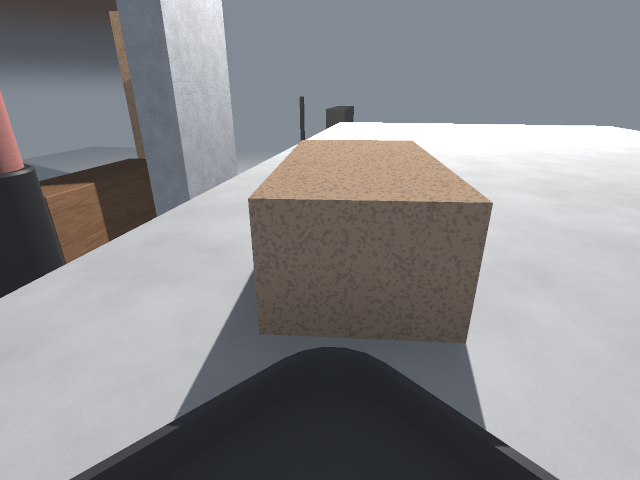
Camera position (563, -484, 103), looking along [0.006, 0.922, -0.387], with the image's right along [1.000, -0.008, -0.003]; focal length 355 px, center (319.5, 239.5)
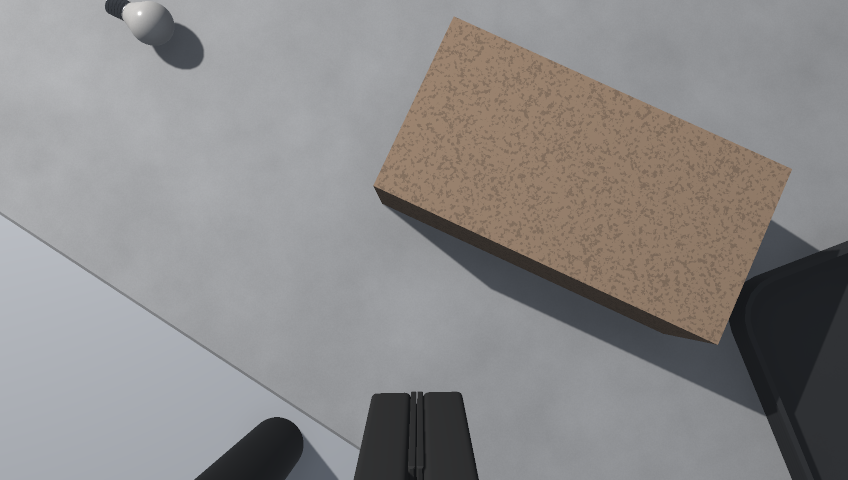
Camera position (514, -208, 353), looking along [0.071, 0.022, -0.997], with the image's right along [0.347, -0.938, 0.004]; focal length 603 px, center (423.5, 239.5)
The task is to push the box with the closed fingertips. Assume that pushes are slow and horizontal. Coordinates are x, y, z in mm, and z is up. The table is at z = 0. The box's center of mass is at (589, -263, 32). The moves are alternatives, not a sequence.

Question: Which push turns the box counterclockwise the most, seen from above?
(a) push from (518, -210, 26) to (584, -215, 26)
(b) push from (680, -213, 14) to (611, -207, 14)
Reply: (b)

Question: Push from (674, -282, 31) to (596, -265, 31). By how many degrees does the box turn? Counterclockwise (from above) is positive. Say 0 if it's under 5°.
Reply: 0

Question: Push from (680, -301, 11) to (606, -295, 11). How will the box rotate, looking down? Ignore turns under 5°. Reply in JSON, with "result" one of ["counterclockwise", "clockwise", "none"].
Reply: {"result": "clockwise"}

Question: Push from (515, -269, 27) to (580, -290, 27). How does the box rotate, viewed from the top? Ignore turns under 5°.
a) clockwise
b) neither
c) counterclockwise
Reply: c

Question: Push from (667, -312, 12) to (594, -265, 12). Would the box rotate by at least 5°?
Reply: No

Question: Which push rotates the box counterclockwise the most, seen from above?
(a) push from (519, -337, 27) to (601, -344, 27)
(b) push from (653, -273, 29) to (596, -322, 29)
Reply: (a)
